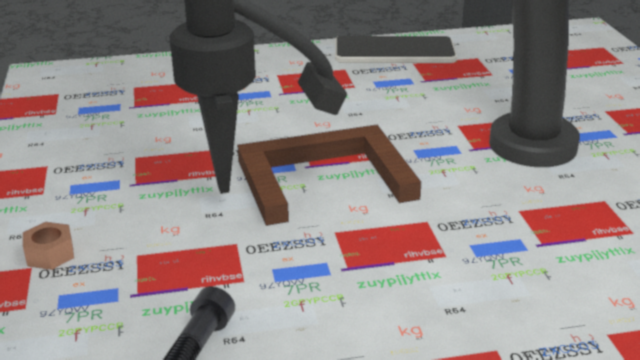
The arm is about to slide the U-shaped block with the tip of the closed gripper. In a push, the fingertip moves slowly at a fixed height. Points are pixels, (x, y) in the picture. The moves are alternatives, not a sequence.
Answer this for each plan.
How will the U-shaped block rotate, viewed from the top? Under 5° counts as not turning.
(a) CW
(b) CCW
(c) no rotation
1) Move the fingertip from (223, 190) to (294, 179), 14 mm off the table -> b
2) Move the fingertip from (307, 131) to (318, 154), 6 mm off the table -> c
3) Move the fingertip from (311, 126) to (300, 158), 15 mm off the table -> b
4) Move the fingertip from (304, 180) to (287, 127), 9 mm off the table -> a
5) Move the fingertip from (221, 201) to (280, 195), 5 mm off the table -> b
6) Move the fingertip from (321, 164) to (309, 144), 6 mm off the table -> c
